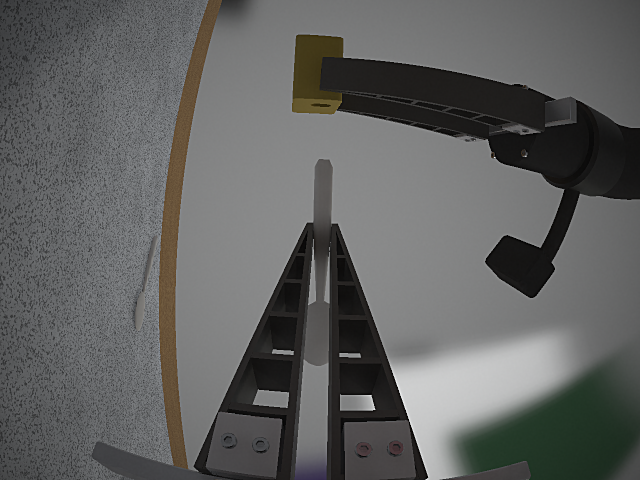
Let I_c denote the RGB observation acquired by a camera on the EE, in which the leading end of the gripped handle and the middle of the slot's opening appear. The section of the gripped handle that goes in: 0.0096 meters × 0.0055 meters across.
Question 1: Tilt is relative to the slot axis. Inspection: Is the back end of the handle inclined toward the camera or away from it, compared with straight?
The back end is inclined 2° toward the camera.

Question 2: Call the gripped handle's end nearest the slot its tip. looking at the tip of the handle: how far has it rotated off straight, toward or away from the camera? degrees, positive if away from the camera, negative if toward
+2°

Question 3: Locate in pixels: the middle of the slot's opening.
(320, 105)

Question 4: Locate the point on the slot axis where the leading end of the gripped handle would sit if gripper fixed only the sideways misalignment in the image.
(318, 159)

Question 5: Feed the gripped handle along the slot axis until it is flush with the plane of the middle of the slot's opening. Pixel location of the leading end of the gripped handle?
(325, 104)

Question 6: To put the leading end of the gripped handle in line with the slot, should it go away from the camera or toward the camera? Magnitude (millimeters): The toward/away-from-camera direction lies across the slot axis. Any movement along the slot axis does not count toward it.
Unclear from this view: somewhere between 1.0 mm away and 11.0 mm away. I'd look again from closer, or from another side.

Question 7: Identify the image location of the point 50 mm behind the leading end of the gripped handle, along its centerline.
(321, 254)

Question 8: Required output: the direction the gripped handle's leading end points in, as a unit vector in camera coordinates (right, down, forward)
[0.03, -0.99, -0.15]
